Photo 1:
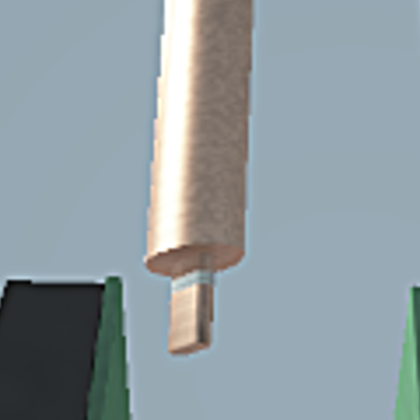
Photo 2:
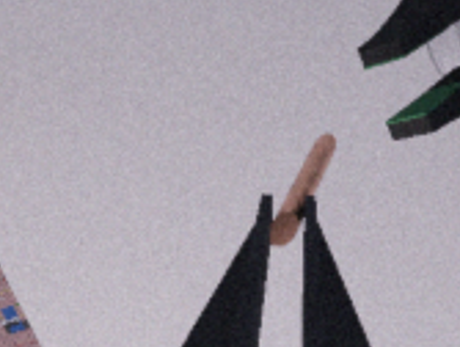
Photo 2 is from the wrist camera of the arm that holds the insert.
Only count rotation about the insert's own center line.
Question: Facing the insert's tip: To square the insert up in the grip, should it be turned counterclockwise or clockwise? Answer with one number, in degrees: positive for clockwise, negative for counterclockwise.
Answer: 28
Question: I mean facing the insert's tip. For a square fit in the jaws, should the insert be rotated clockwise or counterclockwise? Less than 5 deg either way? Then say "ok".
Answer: Clockwise
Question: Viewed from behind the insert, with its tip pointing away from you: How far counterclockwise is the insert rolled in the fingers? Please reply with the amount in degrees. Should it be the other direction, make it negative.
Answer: -28
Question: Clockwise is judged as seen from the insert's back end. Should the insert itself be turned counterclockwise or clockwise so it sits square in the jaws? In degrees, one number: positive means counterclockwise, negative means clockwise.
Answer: 28
